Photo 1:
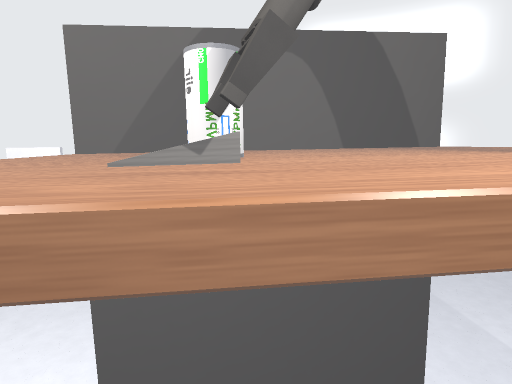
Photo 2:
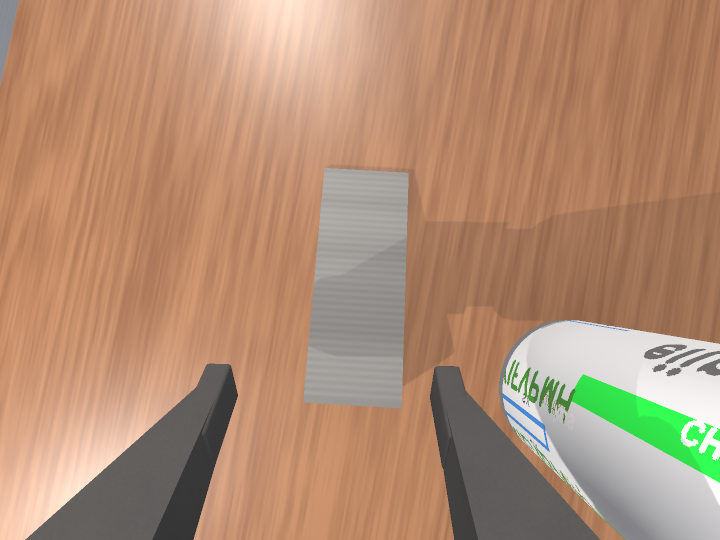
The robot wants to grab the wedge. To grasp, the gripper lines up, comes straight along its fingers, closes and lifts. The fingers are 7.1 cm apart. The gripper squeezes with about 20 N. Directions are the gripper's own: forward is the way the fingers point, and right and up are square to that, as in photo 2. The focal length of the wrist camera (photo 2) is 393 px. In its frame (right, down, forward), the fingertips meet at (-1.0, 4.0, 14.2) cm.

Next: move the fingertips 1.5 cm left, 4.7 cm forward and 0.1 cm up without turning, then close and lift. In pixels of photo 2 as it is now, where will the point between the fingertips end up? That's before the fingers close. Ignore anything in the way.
(306, 299)

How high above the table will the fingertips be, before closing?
0.9 cm

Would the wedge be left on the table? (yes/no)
yes

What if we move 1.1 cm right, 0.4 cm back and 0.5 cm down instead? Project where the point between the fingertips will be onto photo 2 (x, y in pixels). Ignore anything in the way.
(362, 400)

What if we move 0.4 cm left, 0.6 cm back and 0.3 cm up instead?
(319, 389)

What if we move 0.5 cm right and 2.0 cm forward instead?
(348, 342)

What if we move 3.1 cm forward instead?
(338, 324)

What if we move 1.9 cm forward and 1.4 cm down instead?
(337, 368)
